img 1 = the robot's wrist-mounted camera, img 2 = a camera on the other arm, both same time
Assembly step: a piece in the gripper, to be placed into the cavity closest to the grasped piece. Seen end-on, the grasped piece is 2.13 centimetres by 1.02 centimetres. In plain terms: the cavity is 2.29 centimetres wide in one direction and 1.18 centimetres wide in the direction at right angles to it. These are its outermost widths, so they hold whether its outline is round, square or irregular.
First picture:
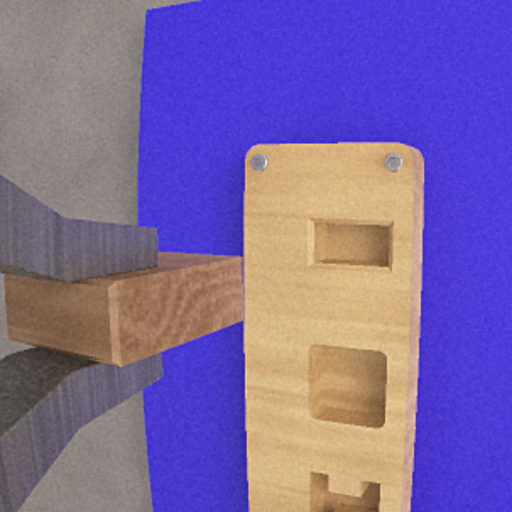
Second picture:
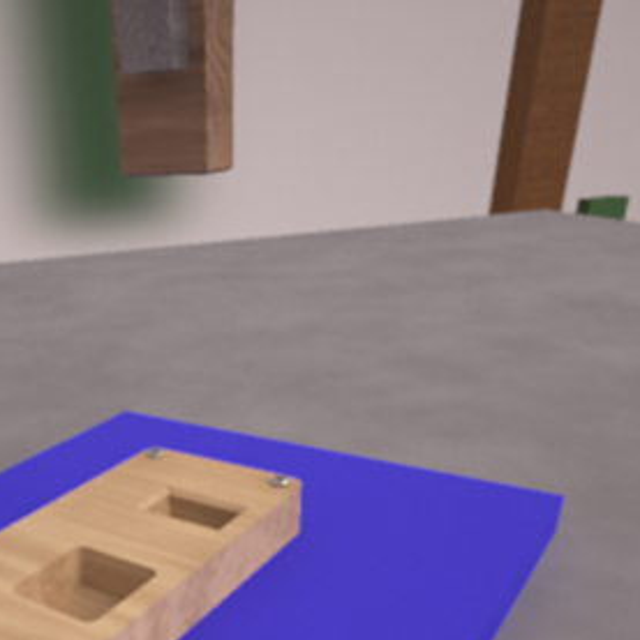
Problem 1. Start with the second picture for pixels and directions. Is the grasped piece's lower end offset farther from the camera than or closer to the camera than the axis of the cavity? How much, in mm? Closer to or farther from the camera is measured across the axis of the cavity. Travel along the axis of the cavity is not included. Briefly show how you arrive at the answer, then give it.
The second picture: leading end at (176, 173), cavity at (191, 507)
The first picture: leading end at (189, 283), cavity at (349, 245)
Let g be the gap along the axis, d the offset away from the second picture's camera, and s the offset to the right in the second picture
s ≈ -0.9 mm
In the second picture it looks 69.8 mm out along the axis: 0.9 g + 0.45 d = 69.8
In the first picture it looks -0.3 mm across the axis (down is positive): -0.95 d - 0.31 s = -0.3
Solving: g = 77.3 mm, d = 0.6 mm
=> Farther, 0.6 mm

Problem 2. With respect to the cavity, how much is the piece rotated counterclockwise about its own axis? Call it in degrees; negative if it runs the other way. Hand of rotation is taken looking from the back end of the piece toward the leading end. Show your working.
Across its leading end, its midline runs from (138, 174) to (217, 172)
Matched to the cavity, that would run from (139, 174) to (217, 172)
So it's rolled about 1° counterclockwise
=> 1

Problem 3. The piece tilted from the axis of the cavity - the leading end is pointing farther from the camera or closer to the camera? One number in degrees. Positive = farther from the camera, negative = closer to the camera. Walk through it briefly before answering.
If it were straight, the piece would be seen about 87° from end-on
It's seen about 87° from end-on
Its back end leans 87 - 87 = 0°
=> 0

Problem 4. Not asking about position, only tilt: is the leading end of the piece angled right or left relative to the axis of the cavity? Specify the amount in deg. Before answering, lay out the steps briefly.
Leading end at (176, 173)
10 mm back along its center line: (175, 118)
If it were straight, that would be at (175, 118)
The difference has a component of 0.0 px left
At about 4.97 px/mm, that's 0.0 / 4.97 = 0.0 mm
Its back end leans asin(0.0 / 10) = 0° that way
=> 0 deg

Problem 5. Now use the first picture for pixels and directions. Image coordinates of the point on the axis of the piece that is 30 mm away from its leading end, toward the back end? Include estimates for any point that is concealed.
(59, 313)

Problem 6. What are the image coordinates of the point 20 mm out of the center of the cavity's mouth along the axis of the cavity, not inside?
(323, 251)

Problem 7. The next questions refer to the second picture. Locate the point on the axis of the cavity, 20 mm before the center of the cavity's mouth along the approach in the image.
(189, 434)

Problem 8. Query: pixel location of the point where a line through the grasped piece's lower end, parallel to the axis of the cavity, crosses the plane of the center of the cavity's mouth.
(188, 506)

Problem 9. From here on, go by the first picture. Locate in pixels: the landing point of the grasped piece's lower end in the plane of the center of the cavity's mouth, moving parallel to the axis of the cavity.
(345, 244)
